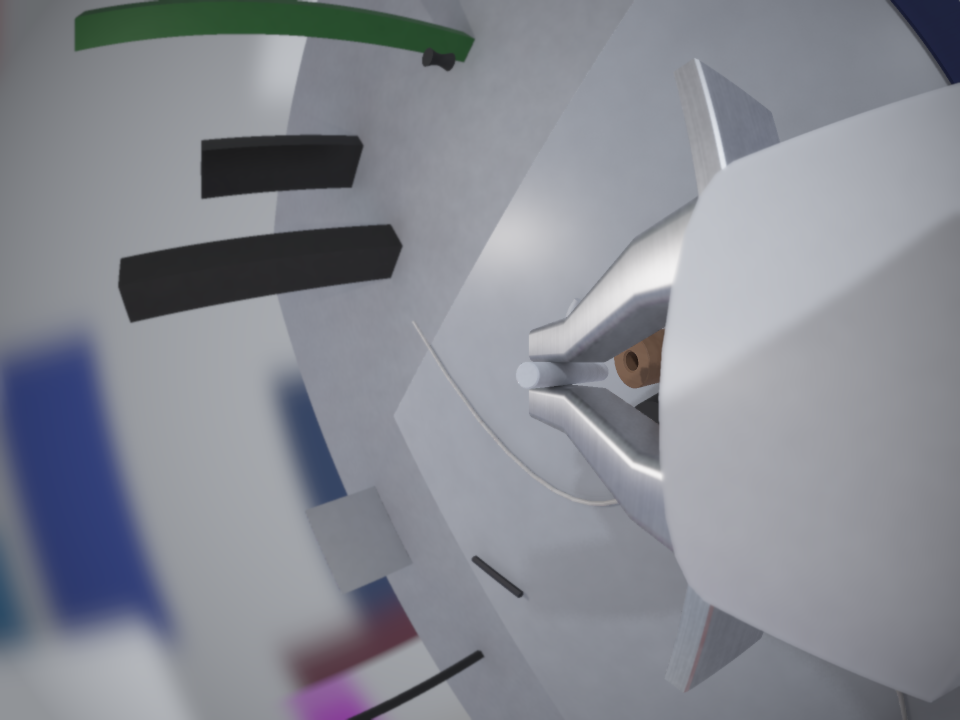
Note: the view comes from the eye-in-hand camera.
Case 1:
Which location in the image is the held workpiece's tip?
(600, 371)
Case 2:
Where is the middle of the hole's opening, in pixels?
(630, 361)
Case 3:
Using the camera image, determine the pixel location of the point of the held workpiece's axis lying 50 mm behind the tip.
(529, 375)
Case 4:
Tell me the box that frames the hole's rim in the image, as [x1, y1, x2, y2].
[624, 351, 637, 371]
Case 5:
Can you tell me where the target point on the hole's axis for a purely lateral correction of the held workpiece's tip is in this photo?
(605, 366)
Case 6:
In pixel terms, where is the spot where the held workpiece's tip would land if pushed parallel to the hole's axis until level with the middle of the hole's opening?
(625, 366)
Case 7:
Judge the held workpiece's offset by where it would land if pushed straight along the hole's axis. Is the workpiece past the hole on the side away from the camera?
Yes
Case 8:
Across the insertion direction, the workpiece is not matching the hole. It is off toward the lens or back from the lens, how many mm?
Back from the lens, 3.5 mm.
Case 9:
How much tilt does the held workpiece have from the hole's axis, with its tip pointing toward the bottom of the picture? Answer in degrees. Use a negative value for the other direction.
3
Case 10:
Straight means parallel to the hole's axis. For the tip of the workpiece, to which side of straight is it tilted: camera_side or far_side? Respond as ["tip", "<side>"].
["tip", "far_side"]
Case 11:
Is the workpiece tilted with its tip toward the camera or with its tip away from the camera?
It's tilted 34° with its tip away from the camera.
